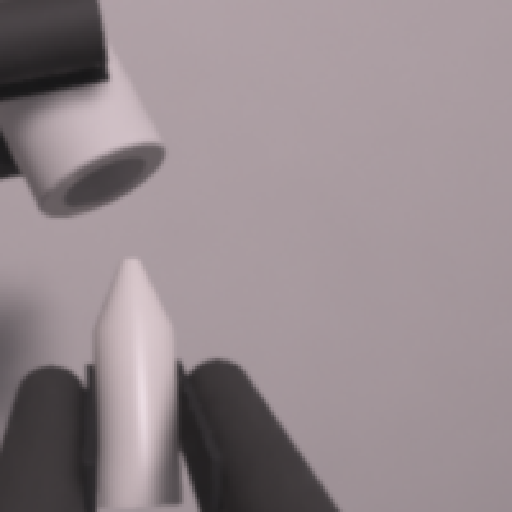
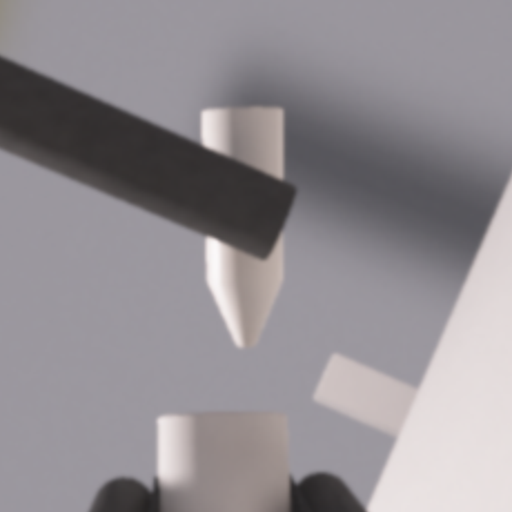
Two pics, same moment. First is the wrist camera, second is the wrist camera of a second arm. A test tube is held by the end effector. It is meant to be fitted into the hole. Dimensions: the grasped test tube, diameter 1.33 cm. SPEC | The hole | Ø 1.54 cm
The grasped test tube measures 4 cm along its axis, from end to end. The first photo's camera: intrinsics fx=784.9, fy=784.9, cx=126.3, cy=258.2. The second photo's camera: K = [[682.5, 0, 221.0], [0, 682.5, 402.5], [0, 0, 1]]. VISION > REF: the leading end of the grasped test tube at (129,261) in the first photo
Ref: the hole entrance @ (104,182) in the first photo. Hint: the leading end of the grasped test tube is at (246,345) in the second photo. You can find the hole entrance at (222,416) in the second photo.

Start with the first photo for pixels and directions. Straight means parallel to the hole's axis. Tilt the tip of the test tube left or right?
Left
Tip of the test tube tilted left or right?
Right
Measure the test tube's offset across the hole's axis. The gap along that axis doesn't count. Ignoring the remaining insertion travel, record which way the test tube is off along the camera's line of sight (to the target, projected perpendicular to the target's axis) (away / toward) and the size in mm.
Away, 4 mm
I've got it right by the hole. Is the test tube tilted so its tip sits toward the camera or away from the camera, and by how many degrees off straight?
Tip away from the camera, 4°
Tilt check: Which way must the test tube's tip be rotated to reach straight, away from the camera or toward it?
The tip must be rotated 4° toward the camera.
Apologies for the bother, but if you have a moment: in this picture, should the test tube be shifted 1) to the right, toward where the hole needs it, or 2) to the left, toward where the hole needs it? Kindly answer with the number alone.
1
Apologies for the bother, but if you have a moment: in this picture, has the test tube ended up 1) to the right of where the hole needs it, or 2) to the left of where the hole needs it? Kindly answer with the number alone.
2
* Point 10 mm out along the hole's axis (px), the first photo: (130,234)
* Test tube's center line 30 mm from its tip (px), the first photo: (138,442)
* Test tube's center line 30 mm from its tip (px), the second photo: (243,173)
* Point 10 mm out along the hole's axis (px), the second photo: (221,362)
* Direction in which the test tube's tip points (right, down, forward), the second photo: [0.03, 0.95, 0.31]
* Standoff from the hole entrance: 13 mm
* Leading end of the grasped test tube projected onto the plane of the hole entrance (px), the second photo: (248,415)
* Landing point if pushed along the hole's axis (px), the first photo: (97,196)
